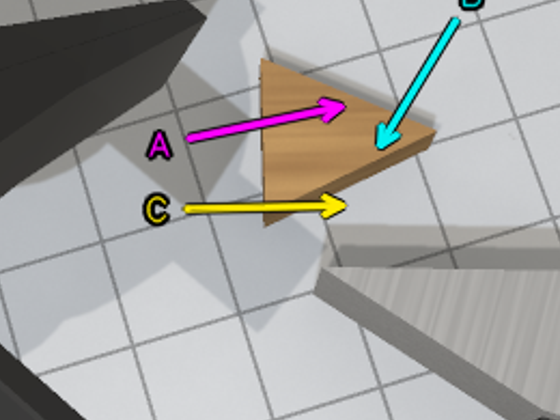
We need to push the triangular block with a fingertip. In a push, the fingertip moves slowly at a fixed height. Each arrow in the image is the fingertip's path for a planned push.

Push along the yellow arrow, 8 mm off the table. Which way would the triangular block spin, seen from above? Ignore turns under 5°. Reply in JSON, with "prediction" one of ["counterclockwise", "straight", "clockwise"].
{"prediction": "counterclockwise"}
